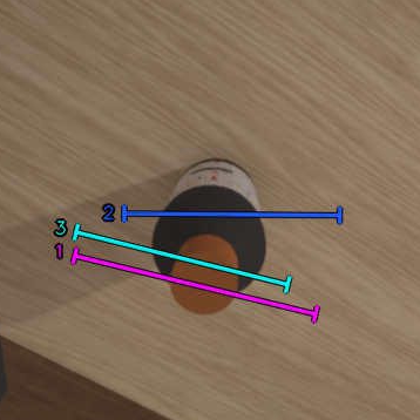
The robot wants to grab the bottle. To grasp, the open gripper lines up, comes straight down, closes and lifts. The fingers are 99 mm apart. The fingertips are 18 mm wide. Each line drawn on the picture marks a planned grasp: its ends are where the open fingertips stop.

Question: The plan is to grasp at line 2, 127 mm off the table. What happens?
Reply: A finger catches its edge, and pushes it aside.
